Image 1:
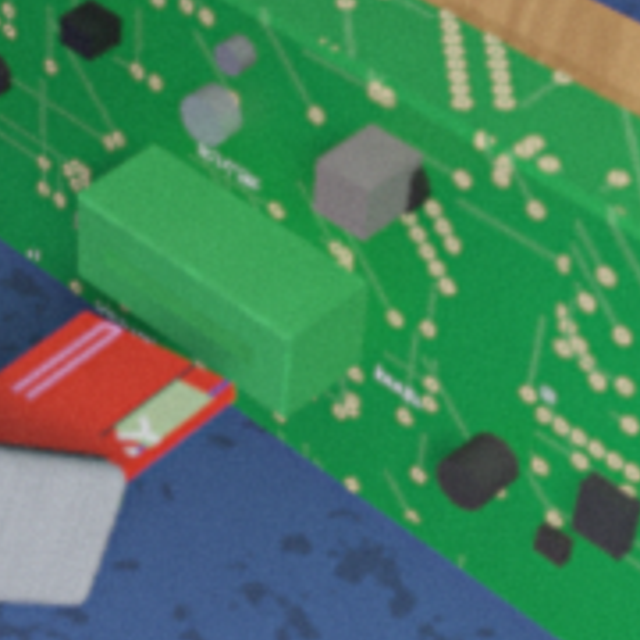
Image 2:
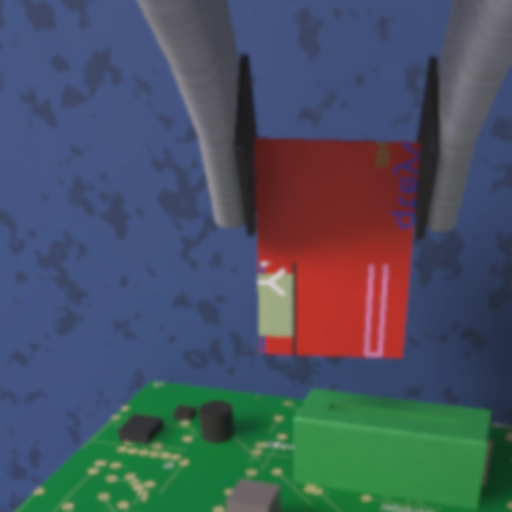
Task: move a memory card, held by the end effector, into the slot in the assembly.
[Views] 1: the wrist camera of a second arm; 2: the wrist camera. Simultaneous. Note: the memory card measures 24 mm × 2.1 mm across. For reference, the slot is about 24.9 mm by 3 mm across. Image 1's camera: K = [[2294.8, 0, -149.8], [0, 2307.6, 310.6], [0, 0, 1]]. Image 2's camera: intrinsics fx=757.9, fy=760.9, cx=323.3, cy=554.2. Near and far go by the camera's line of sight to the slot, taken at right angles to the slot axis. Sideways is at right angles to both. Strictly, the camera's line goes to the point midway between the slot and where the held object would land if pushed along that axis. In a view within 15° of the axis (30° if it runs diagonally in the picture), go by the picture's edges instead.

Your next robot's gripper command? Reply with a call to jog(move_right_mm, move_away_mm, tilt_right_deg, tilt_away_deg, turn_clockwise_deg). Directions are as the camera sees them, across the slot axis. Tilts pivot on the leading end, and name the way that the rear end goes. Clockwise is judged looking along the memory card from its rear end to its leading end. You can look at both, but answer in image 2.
jog(11.8, 6.9, 0, -3, 13)
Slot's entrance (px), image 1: [177, 305]
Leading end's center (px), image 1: [159, 352]
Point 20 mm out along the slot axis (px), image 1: [58, 386]
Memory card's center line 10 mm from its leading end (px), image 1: [96, 399]
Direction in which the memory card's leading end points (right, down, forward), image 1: [0.76, -0.52, 0.39]
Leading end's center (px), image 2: [331, 354]
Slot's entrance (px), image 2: [394, 413]
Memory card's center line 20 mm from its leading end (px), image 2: [334, 228]
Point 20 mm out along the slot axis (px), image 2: [402, 307]
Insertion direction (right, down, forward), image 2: [-0.02, 0.80, 0.60]
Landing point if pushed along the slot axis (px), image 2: [329, 428]
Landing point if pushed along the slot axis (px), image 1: [242, 294]
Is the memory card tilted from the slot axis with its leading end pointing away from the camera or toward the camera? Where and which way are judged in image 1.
Toward
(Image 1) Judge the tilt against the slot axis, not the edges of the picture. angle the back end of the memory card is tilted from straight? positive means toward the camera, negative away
-2°
